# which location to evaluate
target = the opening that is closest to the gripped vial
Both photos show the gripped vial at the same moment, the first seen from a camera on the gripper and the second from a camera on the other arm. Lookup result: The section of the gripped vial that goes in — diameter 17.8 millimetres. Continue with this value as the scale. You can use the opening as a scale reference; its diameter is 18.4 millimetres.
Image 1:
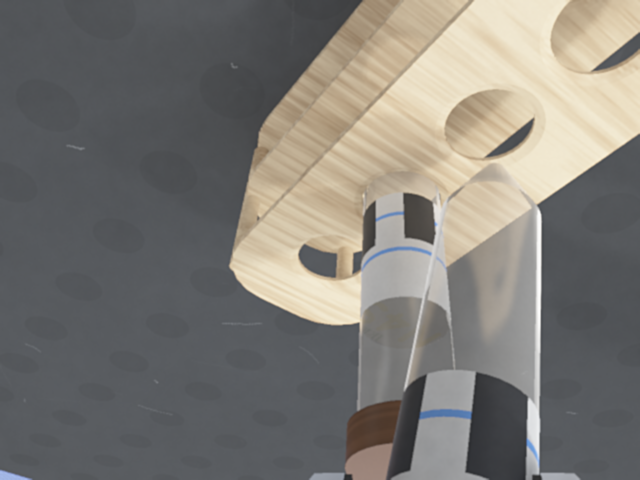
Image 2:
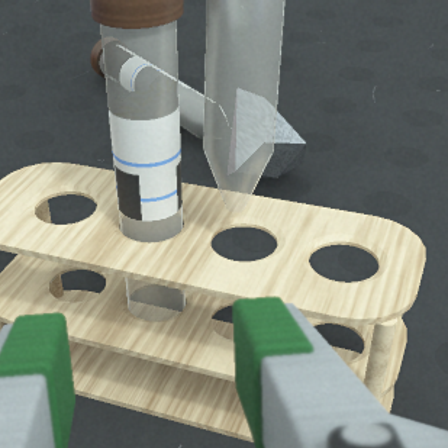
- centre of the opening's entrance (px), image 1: (489,129)
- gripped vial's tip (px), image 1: (494,171)
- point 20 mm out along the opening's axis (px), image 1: (502,195)
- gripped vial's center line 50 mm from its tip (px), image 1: (472,370)
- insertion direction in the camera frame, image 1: [0.07, -0.74, 0.67]
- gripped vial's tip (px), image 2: (235,209)
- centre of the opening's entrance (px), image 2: (244,238)
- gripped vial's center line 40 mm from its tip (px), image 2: (243,47)
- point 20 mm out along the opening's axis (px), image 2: (246,173)
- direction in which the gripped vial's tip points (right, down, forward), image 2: [-0.01, 0.87, 0.50]
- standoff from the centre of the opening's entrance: 1.0 cm
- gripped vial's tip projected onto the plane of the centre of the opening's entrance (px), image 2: (234,241)
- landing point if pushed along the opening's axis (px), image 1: (488,140)

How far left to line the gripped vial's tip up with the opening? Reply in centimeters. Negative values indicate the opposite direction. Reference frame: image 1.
-0.1

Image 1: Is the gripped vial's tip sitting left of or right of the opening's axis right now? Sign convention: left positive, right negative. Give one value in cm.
0.1

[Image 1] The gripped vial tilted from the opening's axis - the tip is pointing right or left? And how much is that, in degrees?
right, 9°

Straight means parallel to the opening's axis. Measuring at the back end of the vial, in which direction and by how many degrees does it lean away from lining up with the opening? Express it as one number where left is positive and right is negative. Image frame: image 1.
+9°

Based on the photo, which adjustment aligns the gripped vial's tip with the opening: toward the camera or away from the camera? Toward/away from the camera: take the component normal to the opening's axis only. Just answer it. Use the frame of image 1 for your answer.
toward

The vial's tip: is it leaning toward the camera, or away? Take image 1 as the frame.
away

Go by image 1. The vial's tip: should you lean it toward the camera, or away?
toward

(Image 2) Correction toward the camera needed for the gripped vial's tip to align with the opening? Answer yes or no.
no

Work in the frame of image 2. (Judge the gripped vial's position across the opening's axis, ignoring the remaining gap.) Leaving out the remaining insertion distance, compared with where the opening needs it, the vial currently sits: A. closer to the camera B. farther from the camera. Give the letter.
A
